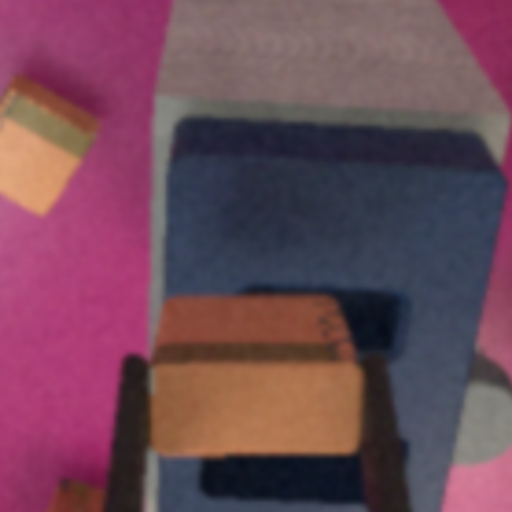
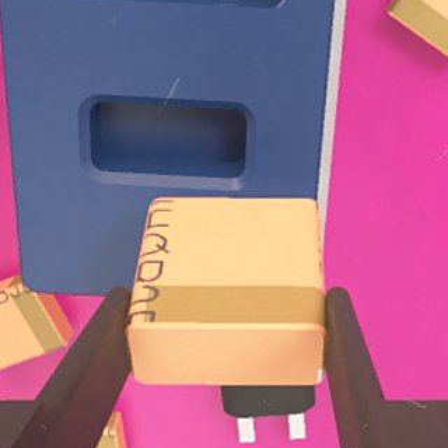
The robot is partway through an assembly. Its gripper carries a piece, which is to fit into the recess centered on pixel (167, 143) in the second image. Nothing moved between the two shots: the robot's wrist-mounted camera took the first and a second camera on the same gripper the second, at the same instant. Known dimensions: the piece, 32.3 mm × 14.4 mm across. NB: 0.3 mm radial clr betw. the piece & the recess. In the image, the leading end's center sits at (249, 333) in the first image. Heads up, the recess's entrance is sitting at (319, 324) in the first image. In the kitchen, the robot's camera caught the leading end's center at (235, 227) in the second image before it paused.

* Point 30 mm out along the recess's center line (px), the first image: (332, 420)
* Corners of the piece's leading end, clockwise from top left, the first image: (164, 299), (334, 299), (333, 367), (165, 367)
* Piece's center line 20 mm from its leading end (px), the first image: (252, 373)
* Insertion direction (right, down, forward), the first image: [0.00, -0.46, 0.89]
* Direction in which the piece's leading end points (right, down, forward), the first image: [-0.01, -0.19, 0.98]
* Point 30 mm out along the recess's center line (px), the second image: (148, 189)
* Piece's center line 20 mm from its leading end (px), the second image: (230, 295)
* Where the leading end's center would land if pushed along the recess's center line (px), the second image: (238, 194)
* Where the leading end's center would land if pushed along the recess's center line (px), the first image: (248, 278)

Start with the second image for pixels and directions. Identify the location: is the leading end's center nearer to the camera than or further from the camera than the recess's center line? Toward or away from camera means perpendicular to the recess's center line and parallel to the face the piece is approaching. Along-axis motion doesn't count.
Further

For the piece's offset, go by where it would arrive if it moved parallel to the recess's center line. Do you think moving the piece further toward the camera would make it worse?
No

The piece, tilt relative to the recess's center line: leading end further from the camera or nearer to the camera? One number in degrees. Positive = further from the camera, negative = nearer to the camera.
-16

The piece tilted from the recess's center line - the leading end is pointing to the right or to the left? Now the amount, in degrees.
4° left

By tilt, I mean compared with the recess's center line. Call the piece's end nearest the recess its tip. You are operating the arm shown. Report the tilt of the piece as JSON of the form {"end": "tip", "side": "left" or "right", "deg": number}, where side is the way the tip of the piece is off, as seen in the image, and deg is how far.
{"end": "tip", "side": "left", "deg": 4}

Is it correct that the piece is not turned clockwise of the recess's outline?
Yes

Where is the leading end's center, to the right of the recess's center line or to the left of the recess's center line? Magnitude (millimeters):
17.2 mm right

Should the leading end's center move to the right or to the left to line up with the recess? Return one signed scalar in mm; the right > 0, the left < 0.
-17.2

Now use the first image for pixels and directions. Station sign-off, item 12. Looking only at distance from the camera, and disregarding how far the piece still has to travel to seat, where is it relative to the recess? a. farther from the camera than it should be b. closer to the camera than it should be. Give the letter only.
b

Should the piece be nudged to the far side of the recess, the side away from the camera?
Yes
